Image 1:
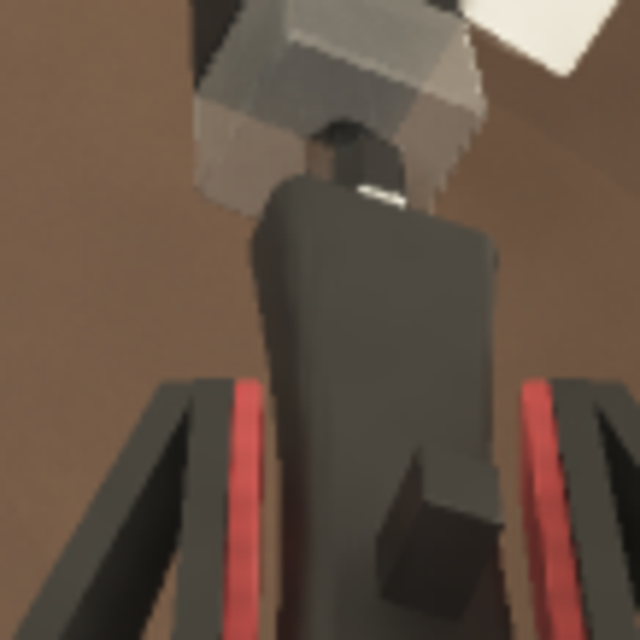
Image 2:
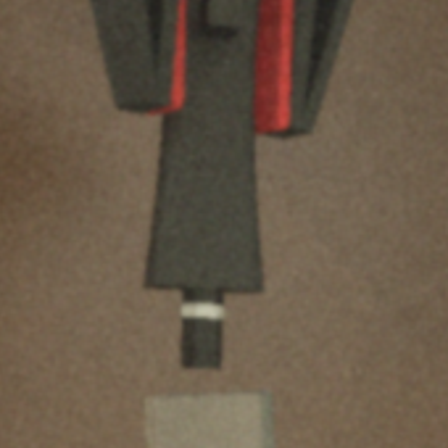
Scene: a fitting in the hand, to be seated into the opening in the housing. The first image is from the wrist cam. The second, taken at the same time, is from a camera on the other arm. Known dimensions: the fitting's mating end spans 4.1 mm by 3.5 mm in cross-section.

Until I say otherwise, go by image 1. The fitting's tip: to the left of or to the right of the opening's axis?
Right
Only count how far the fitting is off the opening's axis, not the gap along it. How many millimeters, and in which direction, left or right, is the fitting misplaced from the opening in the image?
1 mm, right
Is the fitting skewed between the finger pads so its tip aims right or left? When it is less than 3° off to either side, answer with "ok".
ok
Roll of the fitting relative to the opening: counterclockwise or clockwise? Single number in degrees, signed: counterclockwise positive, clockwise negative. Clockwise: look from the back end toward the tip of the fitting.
+6.0
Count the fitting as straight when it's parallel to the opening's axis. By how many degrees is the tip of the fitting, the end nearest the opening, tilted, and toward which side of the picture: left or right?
3.0° to the right
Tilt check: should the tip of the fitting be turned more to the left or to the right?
left
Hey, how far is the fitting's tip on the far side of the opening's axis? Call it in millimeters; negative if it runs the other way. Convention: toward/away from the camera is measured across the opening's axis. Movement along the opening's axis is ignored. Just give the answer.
-1
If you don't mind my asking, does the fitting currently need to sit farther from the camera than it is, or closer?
farther
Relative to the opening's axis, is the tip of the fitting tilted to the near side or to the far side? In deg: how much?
3.6° to the far side
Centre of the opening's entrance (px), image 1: (342, 155)
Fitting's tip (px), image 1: (368, 167)
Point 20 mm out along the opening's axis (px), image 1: (380, 428)
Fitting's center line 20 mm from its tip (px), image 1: (383, 426)
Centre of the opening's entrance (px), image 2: (206, 393)
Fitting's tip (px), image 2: (201, 368)
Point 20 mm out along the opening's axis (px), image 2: (195, 182)
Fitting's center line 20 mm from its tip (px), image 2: (207, 154)
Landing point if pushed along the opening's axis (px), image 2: (202, 393)
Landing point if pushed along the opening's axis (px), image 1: (364, 139)
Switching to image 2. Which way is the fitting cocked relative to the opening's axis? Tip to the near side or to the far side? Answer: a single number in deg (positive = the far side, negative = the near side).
+0.9
